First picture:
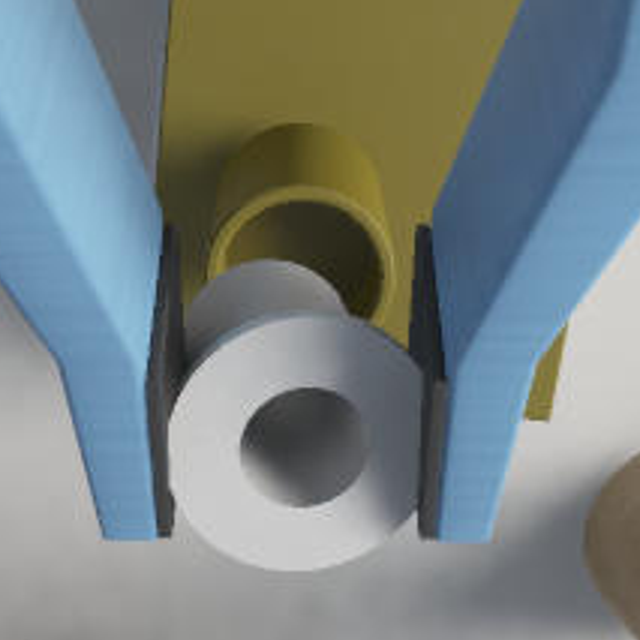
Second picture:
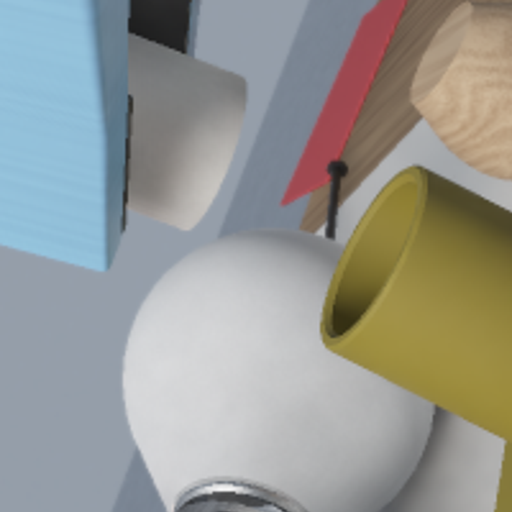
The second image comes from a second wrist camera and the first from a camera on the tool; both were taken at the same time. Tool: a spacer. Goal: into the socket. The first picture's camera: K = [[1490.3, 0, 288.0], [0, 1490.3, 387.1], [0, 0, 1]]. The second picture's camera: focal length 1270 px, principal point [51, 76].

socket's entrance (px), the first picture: [299, 279]
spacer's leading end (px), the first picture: [265, 343]
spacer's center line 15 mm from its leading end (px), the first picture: [286, 399]
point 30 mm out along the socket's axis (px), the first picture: [299, 377]
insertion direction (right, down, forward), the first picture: [0.01, -0.38, 0.92]
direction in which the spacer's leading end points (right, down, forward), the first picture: [-0.15, -0.38, 0.91]
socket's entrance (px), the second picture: [369, 255]
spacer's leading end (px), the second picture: [212, 152]
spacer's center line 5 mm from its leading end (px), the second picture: [170, 136]
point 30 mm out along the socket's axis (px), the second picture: [119, 128]
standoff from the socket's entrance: 19.6 mm
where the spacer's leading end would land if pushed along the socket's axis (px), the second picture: [372, 233]
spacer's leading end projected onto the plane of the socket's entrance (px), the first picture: [268, 283]
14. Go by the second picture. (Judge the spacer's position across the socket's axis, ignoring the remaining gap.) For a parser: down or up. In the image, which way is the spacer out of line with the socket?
up
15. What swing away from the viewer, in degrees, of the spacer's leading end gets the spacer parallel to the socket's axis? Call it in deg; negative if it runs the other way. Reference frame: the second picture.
-6
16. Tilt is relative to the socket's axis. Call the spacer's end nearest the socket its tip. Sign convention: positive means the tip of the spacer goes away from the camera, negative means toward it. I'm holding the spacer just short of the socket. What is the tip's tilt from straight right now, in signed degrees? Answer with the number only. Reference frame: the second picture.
6
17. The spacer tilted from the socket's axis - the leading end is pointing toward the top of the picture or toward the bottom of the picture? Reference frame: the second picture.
up
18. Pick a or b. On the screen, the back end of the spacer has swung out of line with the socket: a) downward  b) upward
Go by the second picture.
a
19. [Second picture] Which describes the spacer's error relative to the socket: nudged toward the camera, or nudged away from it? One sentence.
It's nudged away from the camera.
